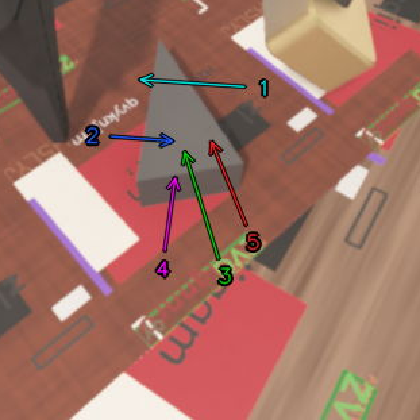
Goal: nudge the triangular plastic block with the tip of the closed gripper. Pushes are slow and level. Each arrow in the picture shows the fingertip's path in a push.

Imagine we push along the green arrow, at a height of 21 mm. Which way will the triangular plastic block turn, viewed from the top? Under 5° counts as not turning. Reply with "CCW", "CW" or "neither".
neither
